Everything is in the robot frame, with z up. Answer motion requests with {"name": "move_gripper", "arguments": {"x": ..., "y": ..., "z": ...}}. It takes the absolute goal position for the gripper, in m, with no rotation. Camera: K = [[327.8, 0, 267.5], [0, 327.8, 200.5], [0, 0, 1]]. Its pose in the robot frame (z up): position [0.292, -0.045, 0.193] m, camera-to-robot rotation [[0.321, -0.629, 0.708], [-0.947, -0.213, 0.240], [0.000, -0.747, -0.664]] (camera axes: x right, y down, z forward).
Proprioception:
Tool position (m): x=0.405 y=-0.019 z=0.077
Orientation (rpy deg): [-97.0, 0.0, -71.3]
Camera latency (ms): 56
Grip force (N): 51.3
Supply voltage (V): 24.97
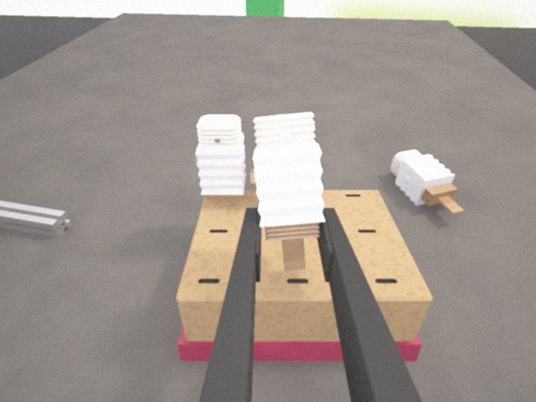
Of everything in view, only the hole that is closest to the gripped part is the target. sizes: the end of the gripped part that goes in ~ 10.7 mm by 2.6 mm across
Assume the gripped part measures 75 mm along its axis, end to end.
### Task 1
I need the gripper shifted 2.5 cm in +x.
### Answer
{"name": "move_gripper", "arguments": {"x": 0.430, "y": -0.019, "z": 0.077}}
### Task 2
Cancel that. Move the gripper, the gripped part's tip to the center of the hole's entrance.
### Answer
{"name": "move_gripper", "arguments": {"x": 0.406, "y": -0.021, "z": 0.066}}
